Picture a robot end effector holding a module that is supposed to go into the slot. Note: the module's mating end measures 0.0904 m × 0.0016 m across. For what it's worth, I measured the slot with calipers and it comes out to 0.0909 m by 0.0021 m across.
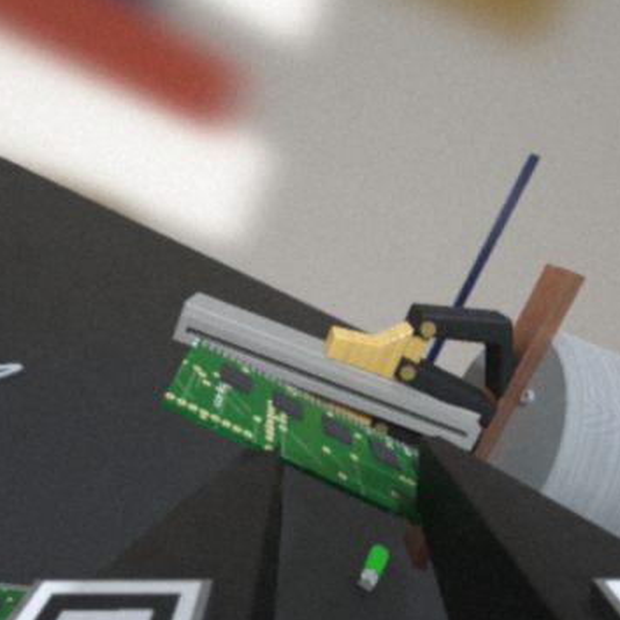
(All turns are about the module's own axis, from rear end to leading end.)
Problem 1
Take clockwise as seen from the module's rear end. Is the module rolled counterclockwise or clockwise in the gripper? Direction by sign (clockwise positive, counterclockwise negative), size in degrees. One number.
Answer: 30
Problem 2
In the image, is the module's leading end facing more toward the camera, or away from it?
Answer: Away
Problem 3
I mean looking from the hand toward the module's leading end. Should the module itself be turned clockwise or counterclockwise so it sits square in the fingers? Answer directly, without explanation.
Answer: Counterclockwise
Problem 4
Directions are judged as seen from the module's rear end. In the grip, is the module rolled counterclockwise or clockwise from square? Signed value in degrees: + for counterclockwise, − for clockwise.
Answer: -30
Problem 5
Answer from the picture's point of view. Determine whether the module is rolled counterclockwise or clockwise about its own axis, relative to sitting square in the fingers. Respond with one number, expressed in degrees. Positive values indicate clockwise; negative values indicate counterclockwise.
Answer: 30
